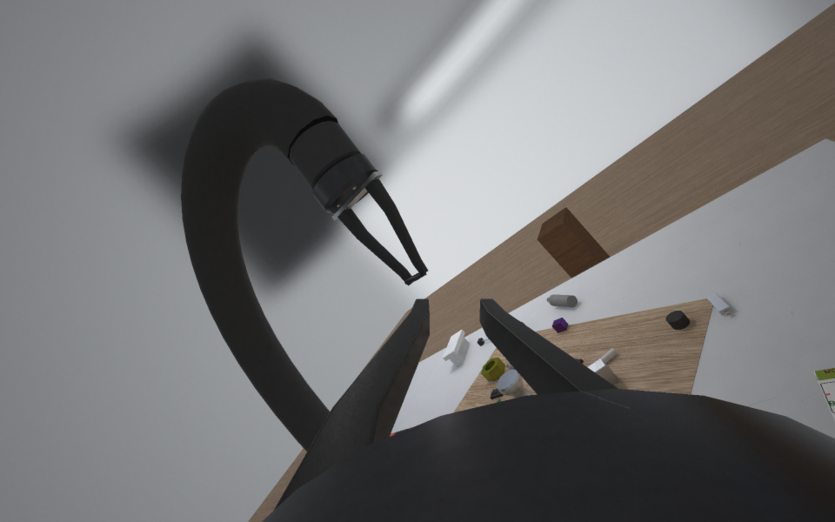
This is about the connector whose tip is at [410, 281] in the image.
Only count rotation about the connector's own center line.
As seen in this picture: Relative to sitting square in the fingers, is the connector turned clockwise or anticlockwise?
clockwise
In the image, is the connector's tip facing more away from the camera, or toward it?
toward
